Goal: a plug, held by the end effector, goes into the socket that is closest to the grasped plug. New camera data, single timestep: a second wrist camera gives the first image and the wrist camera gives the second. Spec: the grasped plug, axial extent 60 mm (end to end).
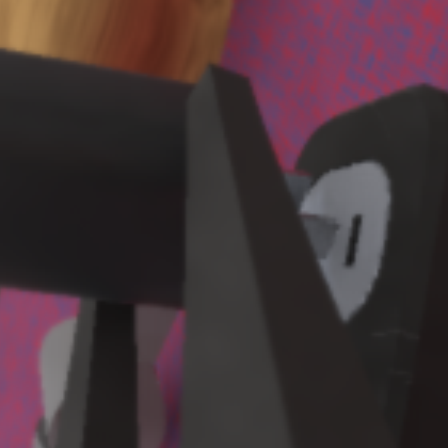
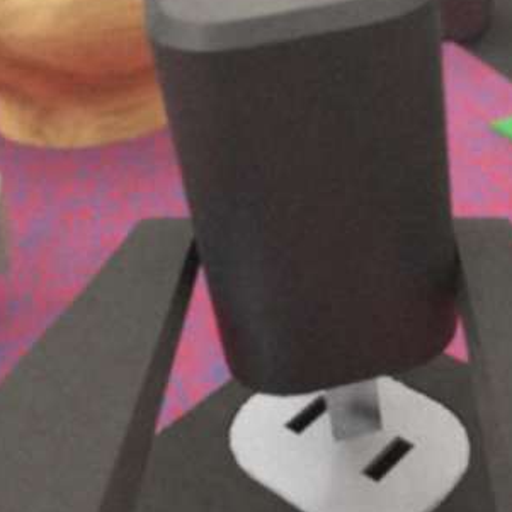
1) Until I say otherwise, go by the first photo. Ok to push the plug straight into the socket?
Not yet. Swing the plug's rear end 6 degrees up in the image, pivoting on its tip. Turn it 39 degrees counterclockwise, as seen from its rear end. Shift the plug 0.4 cm down in the image and 0.5 cm toward the camera. Then guide it straight in.
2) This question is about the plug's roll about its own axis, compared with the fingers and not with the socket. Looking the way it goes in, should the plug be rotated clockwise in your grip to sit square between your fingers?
Yes
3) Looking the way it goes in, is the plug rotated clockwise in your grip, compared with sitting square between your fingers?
No
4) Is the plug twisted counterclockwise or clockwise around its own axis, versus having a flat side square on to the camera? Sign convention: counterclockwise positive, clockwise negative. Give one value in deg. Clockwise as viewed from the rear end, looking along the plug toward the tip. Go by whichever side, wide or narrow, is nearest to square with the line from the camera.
-29
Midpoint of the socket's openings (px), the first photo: (332, 244)
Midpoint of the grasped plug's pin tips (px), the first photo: (319, 215)
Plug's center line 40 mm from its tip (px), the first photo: (58, 175)
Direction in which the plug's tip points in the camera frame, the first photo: [0.94, 0.14, 0.31]
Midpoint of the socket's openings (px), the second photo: (347, 435)
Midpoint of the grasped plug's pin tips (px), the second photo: (347, 396)
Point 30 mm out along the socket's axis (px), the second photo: (337, 232)
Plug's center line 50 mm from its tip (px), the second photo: (295, 57)
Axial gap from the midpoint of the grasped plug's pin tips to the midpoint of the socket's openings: 0.1 cm
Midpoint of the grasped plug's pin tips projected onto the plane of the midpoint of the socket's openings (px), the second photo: (347, 402)
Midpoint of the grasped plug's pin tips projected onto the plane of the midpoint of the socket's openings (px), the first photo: (325, 217)
